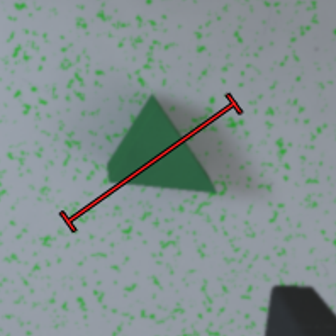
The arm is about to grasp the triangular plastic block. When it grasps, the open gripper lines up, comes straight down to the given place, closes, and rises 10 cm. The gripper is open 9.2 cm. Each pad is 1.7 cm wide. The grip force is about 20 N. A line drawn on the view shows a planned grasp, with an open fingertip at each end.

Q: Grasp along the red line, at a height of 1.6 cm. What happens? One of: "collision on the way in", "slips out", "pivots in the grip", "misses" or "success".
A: success
